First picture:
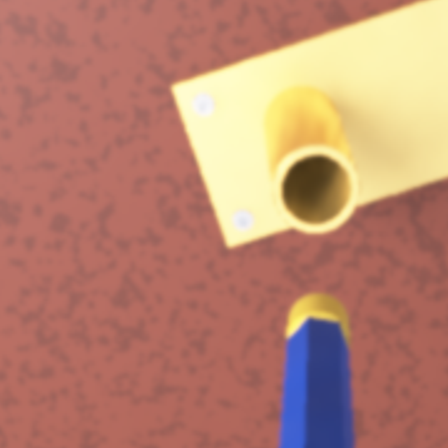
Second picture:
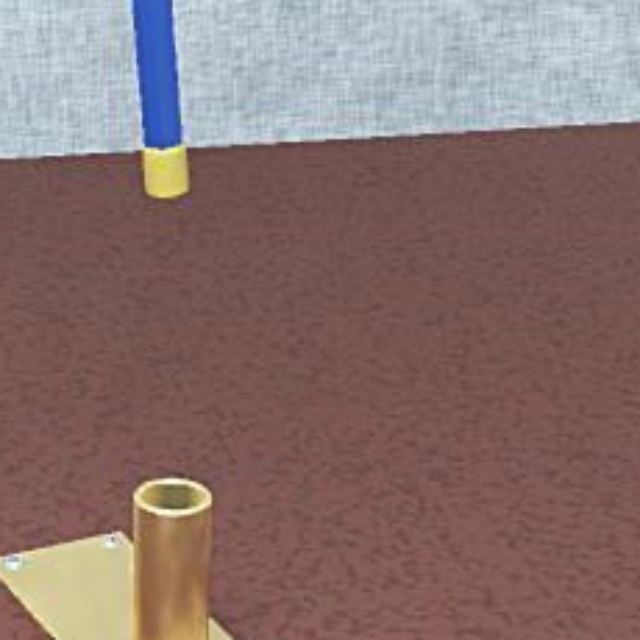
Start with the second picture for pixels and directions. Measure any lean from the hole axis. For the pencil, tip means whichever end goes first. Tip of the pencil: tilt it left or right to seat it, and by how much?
Left by 5°
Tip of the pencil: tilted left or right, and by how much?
Right by 5°
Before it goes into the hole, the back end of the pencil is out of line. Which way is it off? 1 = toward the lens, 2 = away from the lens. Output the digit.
1
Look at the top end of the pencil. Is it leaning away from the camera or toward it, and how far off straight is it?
Toward the camera, 5 degrees
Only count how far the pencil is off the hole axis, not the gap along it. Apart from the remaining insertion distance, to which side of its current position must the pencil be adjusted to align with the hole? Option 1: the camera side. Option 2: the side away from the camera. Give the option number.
2
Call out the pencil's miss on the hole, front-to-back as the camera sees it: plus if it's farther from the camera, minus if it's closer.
-5.4 mm
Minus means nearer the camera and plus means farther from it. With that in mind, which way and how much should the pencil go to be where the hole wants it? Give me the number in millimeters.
+5.4 mm
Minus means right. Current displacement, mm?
2.5 mm
